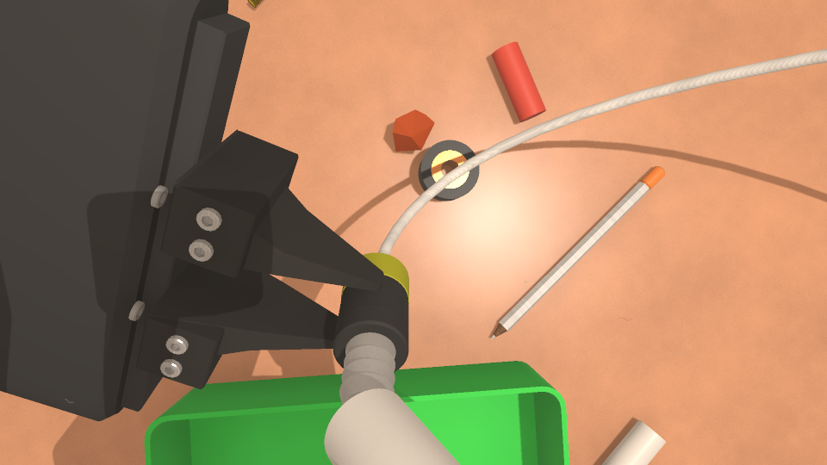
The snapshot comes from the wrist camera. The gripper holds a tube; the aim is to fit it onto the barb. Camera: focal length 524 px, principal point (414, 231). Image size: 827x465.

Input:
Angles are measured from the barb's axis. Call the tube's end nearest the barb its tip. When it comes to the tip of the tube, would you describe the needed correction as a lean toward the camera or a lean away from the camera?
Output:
Toward
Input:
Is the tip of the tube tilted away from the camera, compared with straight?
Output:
Yes
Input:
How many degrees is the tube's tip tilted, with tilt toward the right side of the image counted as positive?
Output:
-29°
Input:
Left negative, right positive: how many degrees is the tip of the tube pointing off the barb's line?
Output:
-29°
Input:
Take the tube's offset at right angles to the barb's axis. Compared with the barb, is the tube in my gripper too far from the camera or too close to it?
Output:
It's too close to the camera.
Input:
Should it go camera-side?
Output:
No.
